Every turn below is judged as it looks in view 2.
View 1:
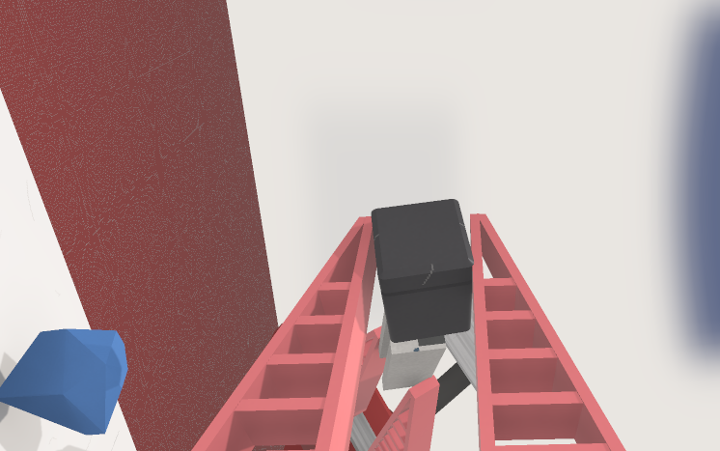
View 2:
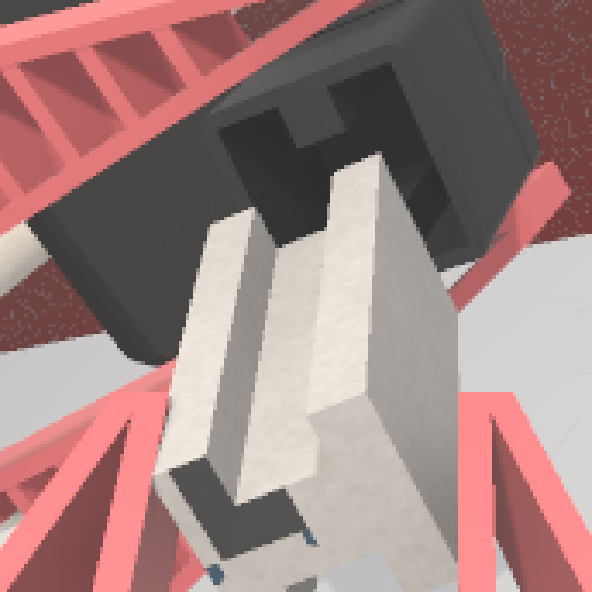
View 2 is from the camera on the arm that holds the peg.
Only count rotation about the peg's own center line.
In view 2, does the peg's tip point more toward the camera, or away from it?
Away
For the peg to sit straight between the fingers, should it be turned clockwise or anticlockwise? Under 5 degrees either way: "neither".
Clockwise
